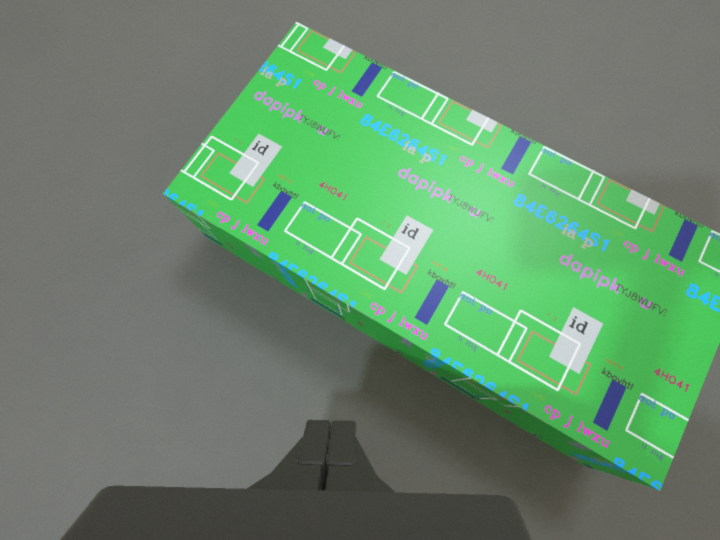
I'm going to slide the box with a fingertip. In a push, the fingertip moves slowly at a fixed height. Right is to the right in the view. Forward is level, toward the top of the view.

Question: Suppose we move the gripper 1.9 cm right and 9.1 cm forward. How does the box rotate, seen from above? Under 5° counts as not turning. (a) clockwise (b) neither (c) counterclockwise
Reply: a

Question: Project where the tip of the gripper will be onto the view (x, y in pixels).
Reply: [390, 159]

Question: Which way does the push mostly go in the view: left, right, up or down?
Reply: up

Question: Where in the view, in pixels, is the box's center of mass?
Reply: [440, 244]
